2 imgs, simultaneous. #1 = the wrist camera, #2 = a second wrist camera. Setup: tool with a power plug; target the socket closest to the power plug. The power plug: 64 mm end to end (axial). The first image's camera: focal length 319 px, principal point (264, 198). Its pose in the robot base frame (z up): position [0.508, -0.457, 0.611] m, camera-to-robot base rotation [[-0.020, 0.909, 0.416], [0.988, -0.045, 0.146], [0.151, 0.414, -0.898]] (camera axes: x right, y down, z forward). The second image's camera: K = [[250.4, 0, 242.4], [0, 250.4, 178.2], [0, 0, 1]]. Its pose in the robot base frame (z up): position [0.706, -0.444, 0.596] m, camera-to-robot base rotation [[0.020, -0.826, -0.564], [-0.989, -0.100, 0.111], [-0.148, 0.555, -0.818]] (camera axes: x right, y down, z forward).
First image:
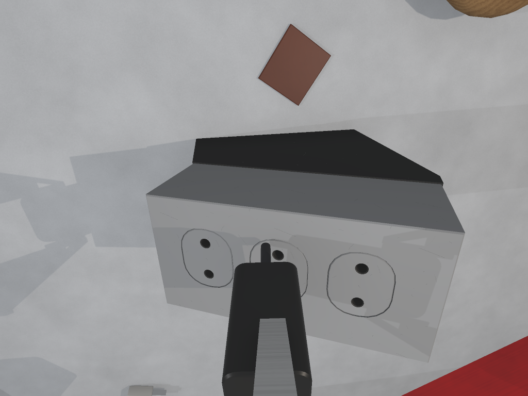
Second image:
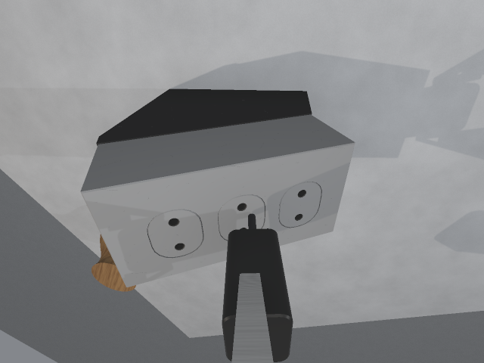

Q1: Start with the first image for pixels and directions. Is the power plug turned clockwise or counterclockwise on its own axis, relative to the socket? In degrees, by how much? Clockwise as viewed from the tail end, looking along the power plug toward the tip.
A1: 0°
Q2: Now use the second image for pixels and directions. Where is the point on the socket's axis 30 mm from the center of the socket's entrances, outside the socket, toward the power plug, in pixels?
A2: (260, 259)
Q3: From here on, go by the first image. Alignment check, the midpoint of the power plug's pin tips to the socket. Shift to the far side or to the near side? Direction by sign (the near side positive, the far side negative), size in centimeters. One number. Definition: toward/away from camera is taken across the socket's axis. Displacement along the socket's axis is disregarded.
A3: -0.44
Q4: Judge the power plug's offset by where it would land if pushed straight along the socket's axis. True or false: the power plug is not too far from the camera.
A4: True
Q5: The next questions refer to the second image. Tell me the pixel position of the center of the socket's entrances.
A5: (242, 219)
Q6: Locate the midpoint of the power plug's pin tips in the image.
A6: (252, 228)
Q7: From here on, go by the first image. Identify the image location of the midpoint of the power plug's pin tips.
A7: (266, 261)
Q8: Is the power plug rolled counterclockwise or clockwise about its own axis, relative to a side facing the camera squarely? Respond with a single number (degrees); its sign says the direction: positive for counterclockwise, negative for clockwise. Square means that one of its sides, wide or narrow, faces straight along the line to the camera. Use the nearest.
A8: 1
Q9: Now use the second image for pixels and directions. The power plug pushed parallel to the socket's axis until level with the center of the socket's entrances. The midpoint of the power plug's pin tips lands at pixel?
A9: (250, 225)
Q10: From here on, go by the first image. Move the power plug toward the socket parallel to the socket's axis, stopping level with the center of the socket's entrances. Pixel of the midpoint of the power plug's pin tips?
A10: (267, 258)
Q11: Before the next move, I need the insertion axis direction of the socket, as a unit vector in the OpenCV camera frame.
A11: [0.30, -0.41, 0.86]
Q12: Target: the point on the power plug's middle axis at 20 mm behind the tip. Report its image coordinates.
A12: (266, 294)
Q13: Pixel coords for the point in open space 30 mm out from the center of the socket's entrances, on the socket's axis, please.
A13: (258, 317)
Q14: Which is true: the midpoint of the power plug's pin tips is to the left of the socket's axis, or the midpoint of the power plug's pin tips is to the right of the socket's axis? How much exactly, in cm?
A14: left, 0.70 cm
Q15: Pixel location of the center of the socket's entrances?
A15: (278, 271)
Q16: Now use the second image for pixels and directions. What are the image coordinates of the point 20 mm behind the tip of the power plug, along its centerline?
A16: (253, 253)
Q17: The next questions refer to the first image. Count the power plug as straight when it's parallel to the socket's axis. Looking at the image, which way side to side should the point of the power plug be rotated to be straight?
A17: Right
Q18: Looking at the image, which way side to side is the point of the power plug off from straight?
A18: Left
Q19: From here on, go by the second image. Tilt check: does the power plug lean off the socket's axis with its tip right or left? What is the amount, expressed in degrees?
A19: right, 15°
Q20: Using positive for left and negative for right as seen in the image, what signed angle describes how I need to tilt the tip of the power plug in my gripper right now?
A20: 15°
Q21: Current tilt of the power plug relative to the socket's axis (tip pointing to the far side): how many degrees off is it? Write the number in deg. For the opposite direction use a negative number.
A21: 10
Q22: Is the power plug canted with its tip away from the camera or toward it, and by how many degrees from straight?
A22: Tip away from the camera, 10°
